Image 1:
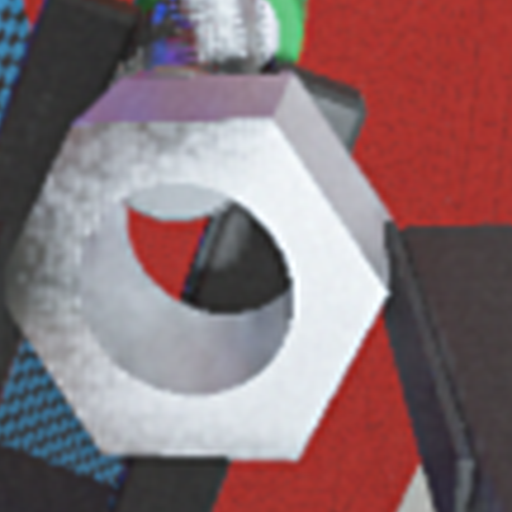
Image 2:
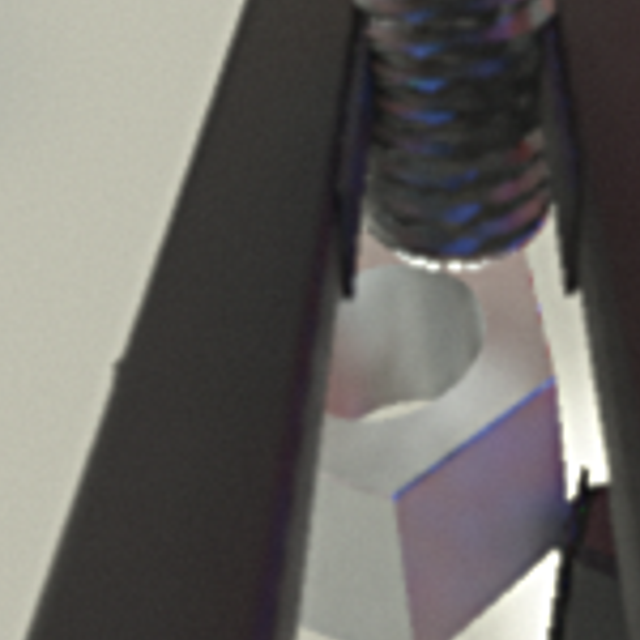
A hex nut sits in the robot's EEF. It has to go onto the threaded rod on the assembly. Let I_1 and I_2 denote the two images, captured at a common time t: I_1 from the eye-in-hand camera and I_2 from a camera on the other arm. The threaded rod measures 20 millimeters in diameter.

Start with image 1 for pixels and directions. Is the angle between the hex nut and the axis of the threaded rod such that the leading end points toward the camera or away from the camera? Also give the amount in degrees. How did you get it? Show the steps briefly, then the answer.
Leading end at (218, 222)
10 mm back along its center line: (199, 260)
If it were straight, that would be at (207, 267)
The difference has a component of 4.5 px toward the camera
At about 9.37 px/mm, that's 4.5 / 9.37 = 0.5 mm
Its rear end leans asin(0.5 / 10) = 3° that way, so its leading end points away from the camera
Answer: away, 3°
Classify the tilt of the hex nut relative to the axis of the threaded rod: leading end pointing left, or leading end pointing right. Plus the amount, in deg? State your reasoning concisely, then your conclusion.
Leading end at (218, 222)
10 mm back along its center line: (199, 260)
If it were straight, that would be at (207, 267)
The difference has a component of 10.0 px left
At about 10.24 px/mm, that's 10.0 / 10.24 = 1.0 mm
Its rear end leans asin(1.0 / 10) = 6° that way, so its leading end points right
Answer: right, 6°
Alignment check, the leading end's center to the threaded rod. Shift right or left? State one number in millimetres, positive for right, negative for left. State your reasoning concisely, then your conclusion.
Leading end at (218, 222), threaded rod at (171, 146)
Gap along the axis ≈ 13.1 mm
Pushed straight on, it lands at (230, 172)
Its miss has a component of 62.9 px right
Scale that way ≈ 8.57 px/mm
Offset = 62.9 / 8.57 = 7.3 mm
Answer: -7.3
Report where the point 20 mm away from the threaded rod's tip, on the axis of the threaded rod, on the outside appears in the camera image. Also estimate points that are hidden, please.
(143, 222)
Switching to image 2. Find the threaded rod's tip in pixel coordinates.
(456, 208)
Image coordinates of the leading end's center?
(385, 335)
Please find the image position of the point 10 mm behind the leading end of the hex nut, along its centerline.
(397, 423)
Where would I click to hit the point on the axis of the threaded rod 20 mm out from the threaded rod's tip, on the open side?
(458, 394)
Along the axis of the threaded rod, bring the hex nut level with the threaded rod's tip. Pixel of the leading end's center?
(383, 212)
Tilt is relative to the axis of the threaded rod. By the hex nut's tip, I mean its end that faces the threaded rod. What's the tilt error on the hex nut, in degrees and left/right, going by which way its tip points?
6° left
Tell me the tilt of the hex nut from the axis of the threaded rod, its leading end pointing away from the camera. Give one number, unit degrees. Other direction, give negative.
-2
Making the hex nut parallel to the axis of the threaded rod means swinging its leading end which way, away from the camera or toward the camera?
away
